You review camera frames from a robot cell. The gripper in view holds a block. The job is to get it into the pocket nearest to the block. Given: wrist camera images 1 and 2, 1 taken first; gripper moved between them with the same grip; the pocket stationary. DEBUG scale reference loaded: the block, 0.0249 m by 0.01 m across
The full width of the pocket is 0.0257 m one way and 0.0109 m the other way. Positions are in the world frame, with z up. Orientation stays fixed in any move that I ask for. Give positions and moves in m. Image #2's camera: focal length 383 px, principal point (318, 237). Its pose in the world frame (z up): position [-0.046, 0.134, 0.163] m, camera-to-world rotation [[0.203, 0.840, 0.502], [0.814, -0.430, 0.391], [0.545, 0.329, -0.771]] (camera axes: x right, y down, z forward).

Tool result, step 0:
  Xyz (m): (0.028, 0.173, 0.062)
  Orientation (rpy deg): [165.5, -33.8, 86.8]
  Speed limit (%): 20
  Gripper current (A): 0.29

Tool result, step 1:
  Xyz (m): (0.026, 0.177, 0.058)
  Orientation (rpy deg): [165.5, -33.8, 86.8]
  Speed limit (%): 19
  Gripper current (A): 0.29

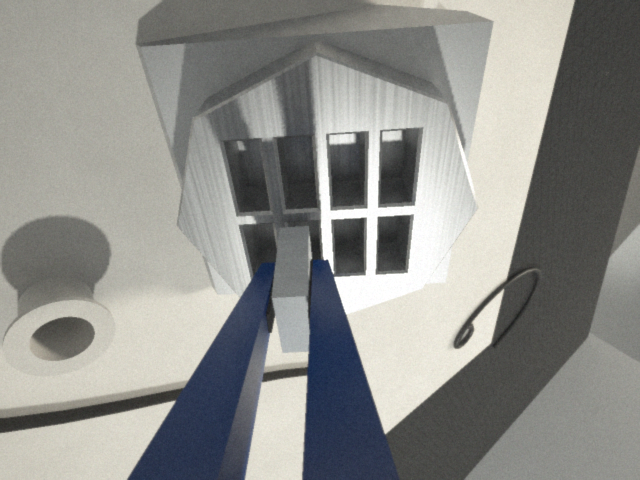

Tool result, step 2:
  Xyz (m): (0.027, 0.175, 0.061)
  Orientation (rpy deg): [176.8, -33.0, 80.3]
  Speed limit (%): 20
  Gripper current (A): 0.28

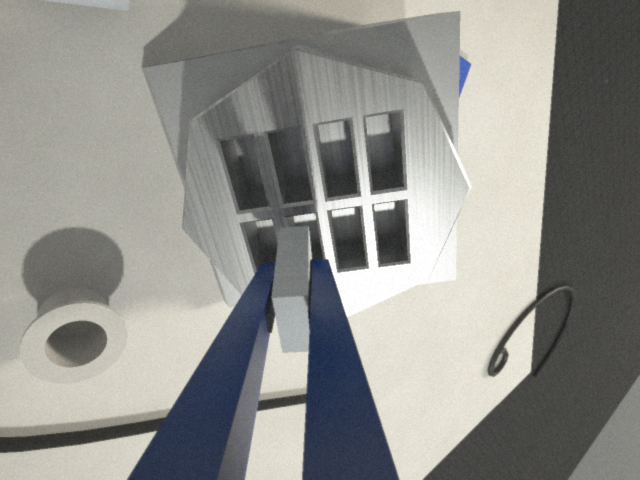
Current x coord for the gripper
0.027 m
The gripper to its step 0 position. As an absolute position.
(0.028, 0.173, 0.062)
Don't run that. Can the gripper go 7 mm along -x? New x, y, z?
(0.020, 0.175, 0.061)
